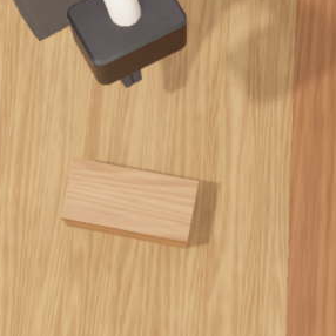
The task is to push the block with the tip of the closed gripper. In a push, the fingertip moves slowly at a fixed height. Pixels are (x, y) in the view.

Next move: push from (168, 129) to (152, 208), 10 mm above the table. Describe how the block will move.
It slides, and turns clockwise by about 25° (seen from above).
